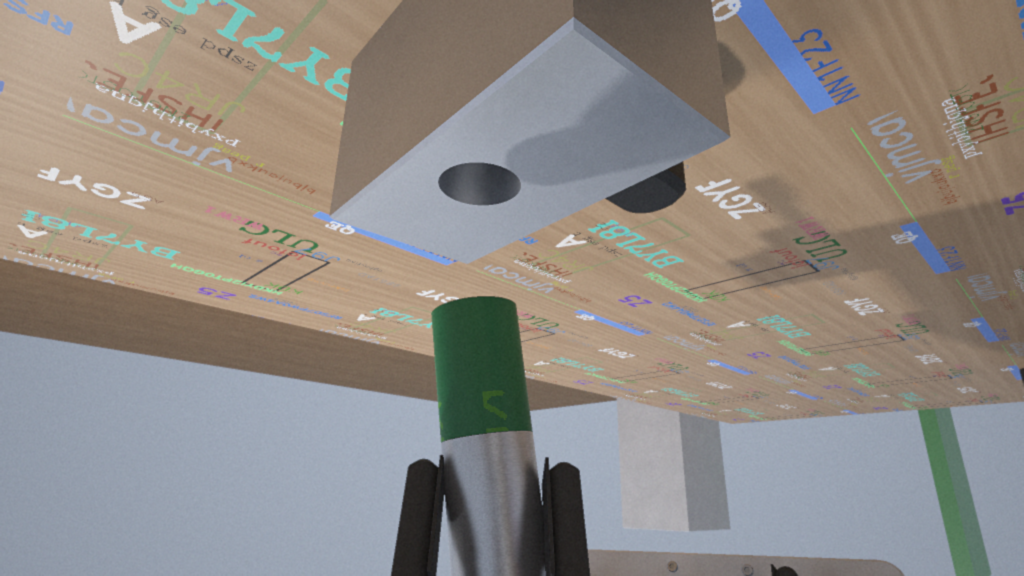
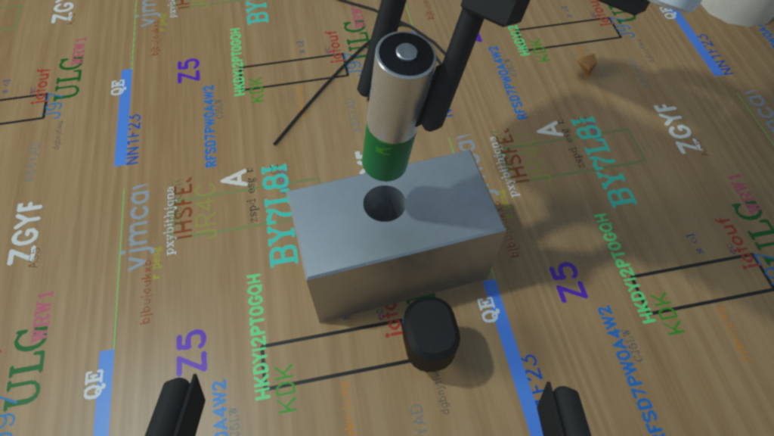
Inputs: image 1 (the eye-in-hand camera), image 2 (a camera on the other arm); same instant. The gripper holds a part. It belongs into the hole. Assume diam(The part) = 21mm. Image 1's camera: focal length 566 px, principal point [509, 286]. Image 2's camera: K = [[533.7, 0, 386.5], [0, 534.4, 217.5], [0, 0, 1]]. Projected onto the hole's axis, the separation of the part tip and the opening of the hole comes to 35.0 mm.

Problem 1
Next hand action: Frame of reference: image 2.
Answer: Swing the part's back end 6 degrees left and 5 degrees away from the camera, pivoting on its tip. Then push it straight in.
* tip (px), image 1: [474, 309]
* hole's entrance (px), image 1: [479, 185]
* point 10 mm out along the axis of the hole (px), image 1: [478, 218]
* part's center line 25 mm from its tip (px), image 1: [484, 412]
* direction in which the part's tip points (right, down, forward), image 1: [-0.12, -0.93, 0.34]
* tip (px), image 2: [384, 161]
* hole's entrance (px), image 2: [384, 203]
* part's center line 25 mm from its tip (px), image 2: [391, 130]
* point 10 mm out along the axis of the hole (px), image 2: [384, 192]
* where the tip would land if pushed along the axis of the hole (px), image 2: [384, 202]
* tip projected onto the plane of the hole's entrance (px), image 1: [479, 184]

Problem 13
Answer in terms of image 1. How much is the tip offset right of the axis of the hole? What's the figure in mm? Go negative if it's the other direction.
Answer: 0

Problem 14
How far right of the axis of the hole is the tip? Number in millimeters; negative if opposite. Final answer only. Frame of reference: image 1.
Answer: 0
